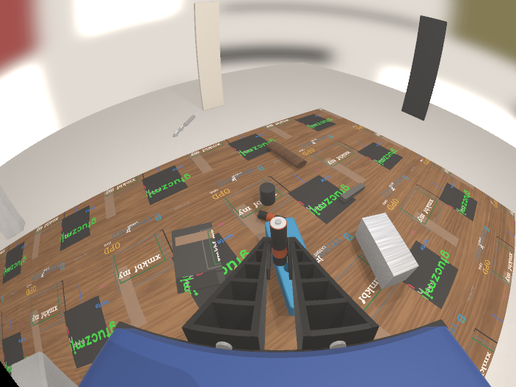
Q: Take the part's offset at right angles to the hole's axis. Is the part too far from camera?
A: No
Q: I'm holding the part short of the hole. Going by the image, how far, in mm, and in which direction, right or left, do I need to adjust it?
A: 8.3 mm, right
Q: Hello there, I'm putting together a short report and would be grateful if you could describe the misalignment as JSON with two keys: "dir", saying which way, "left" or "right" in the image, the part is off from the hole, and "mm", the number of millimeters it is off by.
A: {"dir": "left", "mm": 8.3}
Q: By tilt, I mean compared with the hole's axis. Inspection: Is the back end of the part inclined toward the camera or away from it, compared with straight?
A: The back end is inclined 2° away from the camera.
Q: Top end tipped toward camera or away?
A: away
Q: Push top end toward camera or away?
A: toward
